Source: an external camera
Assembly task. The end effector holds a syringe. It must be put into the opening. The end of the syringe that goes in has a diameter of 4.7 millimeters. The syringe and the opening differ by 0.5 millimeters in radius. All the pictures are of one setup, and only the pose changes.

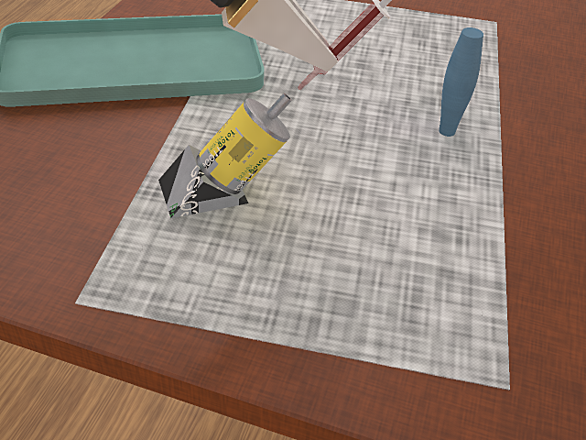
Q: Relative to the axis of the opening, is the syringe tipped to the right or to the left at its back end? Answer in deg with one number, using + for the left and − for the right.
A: -3

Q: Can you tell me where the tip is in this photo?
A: (299, 88)

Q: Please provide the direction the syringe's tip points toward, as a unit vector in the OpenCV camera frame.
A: [-0.68, 0.61, 0.41]

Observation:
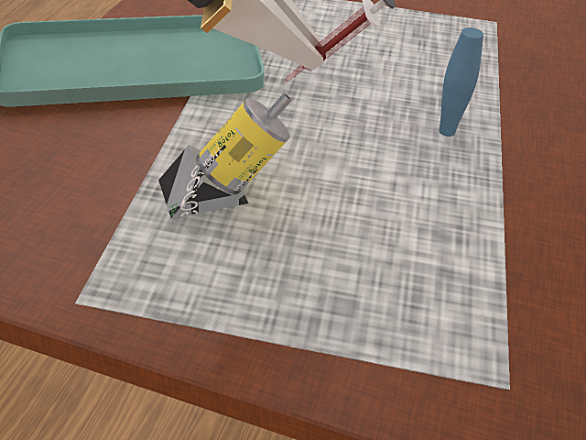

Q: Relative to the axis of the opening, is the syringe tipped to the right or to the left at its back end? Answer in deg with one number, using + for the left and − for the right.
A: -9

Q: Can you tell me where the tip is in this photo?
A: (286, 80)

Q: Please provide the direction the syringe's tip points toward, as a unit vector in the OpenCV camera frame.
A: [-0.69, 0.44, 0.57]

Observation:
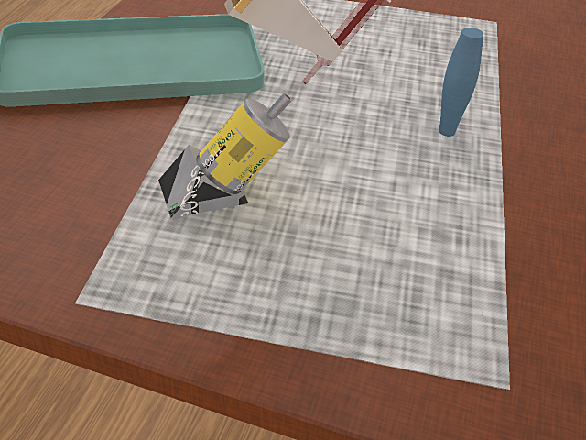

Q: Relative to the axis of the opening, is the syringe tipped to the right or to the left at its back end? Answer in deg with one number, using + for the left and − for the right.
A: 2

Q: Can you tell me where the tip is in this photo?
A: (304, 82)

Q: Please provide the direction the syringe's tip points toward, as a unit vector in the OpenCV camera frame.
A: [-0.63, 0.70, 0.34]

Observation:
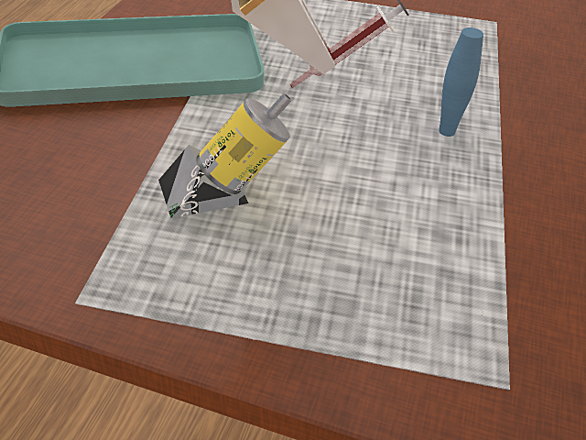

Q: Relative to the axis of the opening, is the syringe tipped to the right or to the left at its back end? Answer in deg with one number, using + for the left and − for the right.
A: -13

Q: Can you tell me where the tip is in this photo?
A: (291, 86)

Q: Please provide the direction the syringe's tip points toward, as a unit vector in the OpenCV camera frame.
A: [-0.81, 0.52, 0.28]

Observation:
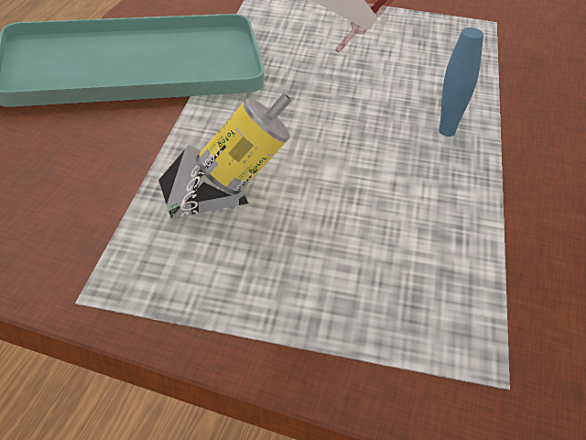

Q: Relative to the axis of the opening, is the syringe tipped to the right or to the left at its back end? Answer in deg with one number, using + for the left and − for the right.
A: 0

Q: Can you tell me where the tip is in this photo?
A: (336, 50)

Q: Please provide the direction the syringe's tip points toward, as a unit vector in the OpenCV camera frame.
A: [-0.66, 0.67, 0.34]

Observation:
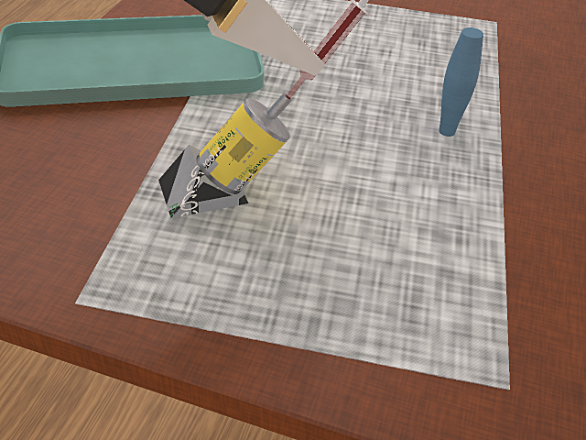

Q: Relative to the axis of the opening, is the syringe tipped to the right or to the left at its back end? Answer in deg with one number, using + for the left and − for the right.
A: 4

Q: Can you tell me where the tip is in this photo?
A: (288, 97)

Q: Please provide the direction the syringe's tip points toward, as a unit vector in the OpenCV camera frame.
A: [-0.62, 0.73, 0.30]

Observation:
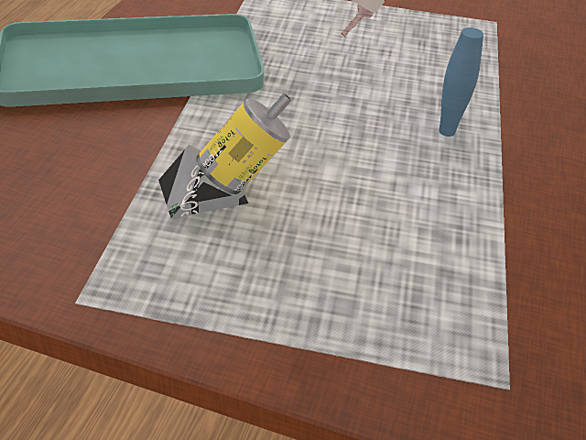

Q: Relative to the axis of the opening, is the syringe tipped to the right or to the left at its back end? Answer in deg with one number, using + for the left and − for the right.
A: 0

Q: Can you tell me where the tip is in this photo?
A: (342, 35)

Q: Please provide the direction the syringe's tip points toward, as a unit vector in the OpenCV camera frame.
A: [-0.66, 0.67, 0.34]

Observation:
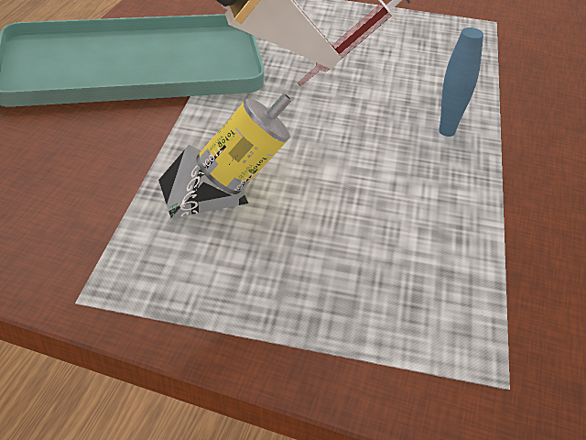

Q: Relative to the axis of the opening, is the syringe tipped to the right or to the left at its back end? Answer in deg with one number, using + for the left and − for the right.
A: -7

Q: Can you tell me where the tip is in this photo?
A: (299, 84)

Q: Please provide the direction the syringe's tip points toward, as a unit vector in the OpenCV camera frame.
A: [-0.76, 0.60, 0.26]
